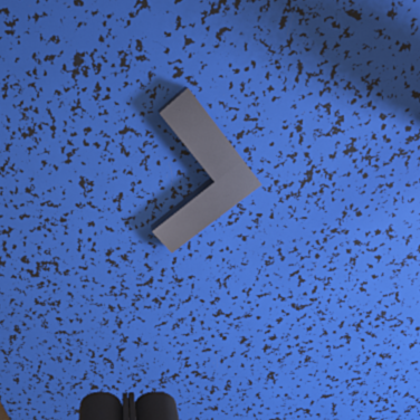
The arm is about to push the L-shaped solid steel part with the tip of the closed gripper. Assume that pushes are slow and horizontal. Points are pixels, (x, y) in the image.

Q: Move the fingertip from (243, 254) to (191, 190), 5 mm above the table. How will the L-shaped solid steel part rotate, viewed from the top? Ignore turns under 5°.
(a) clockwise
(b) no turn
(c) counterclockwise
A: a
